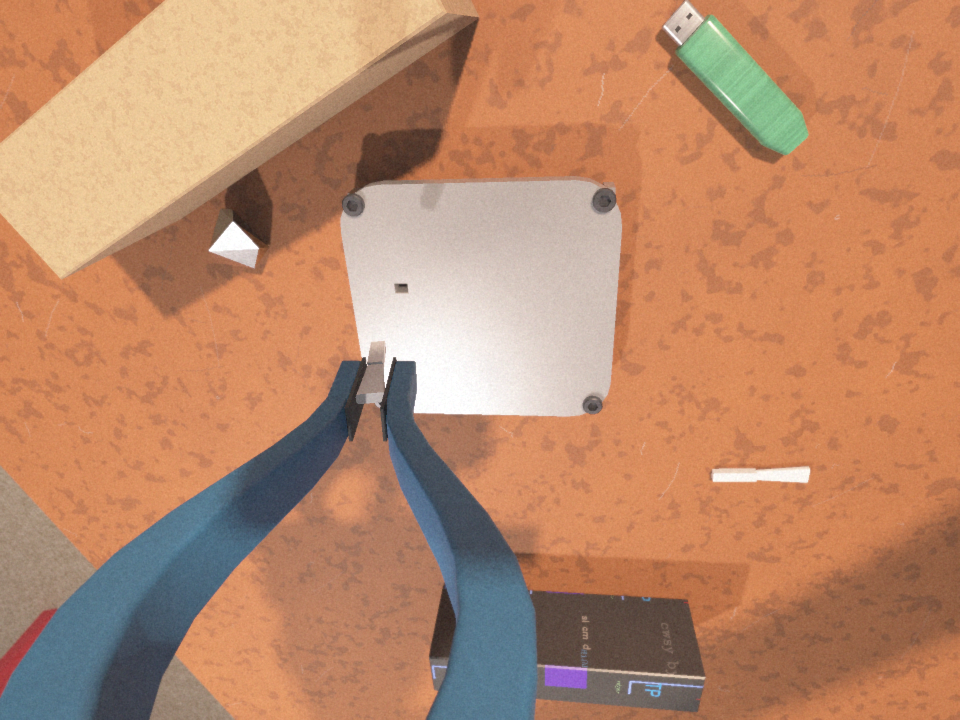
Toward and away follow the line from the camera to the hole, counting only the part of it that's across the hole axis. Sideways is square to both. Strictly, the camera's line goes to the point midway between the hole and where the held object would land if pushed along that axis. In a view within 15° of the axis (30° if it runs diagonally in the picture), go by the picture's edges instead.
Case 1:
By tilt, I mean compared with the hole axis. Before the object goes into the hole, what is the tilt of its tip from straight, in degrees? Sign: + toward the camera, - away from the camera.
-13.0°
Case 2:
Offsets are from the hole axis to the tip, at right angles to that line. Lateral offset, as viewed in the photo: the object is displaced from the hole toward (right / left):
Right
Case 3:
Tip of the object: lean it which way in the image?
Right
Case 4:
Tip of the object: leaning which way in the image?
Left
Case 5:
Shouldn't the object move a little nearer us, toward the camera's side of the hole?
Yes
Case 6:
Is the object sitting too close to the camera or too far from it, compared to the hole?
Too far
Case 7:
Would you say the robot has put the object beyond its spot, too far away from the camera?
Yes
